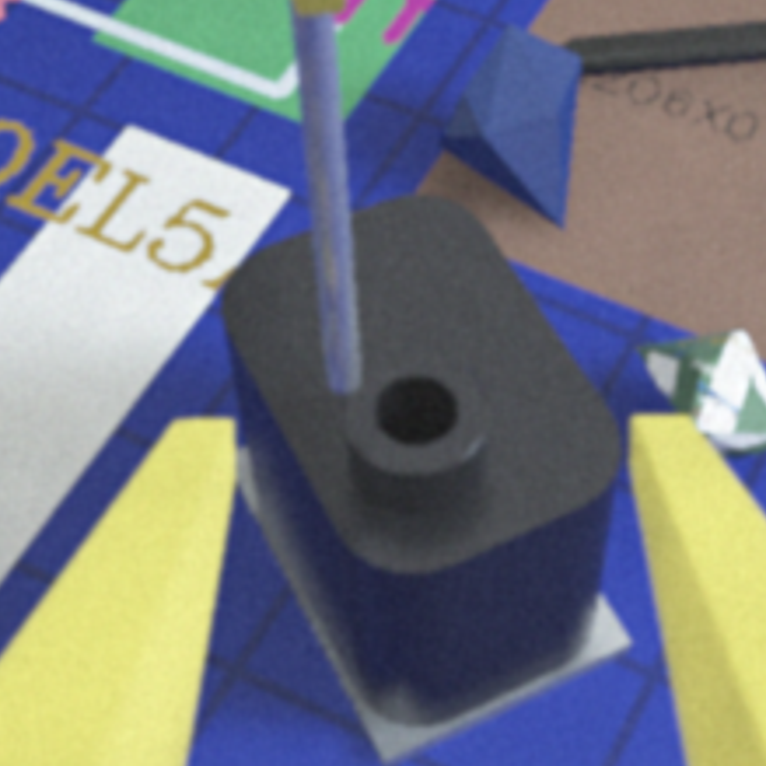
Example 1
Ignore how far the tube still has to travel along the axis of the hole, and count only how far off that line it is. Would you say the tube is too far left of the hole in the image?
Yes
